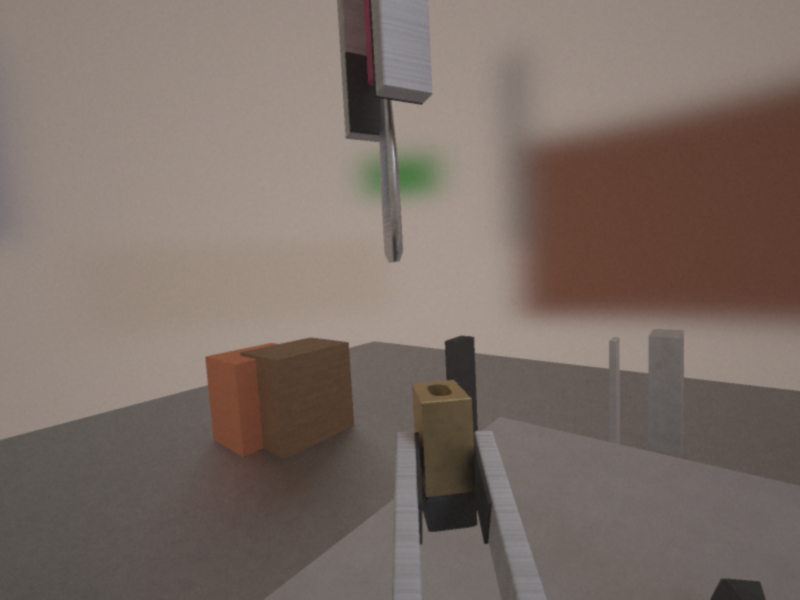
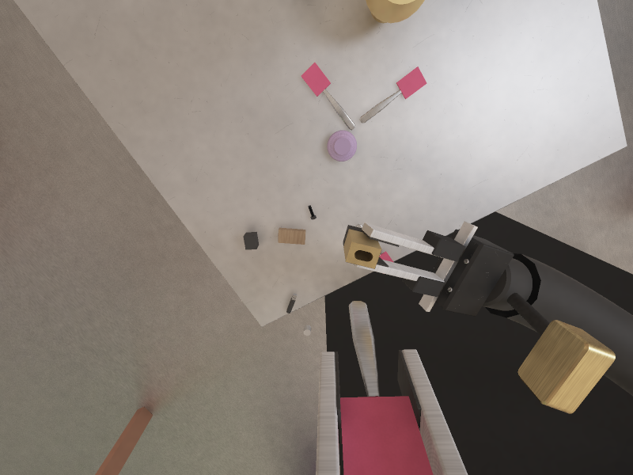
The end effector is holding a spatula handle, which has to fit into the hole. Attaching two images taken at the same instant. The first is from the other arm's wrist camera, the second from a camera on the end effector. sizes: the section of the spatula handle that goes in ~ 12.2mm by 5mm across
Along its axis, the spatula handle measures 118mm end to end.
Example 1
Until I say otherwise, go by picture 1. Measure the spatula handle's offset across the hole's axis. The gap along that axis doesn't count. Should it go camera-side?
Yes.
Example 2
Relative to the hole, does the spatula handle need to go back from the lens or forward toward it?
Forward toward the lens, 4.3 mm.
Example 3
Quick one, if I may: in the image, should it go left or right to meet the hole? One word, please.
right
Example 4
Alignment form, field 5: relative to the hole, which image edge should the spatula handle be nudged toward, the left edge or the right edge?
Right edge
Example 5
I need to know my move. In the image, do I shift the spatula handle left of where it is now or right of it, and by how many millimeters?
Right of it, 15.7 mm
